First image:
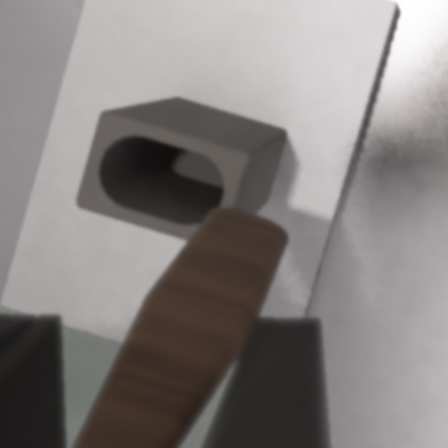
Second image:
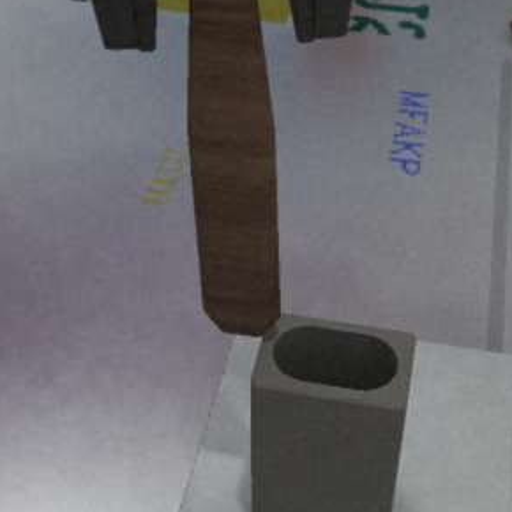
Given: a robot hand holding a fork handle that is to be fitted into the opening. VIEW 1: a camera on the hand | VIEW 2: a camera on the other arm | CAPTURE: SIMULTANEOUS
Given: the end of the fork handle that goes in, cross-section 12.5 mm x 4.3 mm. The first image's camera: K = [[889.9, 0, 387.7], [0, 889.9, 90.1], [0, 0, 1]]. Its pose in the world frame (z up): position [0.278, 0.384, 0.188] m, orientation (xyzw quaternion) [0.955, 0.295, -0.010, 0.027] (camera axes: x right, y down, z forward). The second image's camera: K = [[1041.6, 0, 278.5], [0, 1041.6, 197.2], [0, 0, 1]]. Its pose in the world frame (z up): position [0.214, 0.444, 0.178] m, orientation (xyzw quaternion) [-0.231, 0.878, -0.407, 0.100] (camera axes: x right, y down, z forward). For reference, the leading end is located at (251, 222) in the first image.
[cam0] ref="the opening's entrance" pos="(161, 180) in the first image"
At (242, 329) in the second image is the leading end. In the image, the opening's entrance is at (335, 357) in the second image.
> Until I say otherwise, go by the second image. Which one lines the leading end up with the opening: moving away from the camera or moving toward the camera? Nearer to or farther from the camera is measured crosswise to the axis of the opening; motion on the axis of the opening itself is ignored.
toward
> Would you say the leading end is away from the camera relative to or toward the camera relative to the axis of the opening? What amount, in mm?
4.5 mm away
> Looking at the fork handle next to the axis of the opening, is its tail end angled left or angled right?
left
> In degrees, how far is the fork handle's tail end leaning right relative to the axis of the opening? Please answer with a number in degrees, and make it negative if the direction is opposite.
-2
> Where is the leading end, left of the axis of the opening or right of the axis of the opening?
left
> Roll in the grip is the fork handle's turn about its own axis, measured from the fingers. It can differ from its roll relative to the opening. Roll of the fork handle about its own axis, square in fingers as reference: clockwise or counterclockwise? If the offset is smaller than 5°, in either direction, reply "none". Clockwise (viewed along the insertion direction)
clockwise
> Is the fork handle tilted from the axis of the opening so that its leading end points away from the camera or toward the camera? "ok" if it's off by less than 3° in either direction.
toward
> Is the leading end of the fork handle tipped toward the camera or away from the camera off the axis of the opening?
toward
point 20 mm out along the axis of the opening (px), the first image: (117, 202)
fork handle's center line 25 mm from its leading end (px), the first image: (219, 278)
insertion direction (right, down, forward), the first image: [0.03, -0.05, 1.00]
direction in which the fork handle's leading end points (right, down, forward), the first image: [0.01, -0.13, 0.99]
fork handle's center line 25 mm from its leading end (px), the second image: (235, 202)
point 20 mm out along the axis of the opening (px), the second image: (341, 265)
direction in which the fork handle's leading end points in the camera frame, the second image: [0.02, 0.81, 0.58]
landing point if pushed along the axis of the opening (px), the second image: (242, 332)
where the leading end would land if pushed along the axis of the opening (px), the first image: (252, 221)
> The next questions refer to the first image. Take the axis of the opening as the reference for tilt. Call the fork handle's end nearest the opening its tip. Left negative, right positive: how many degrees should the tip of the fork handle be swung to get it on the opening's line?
2°
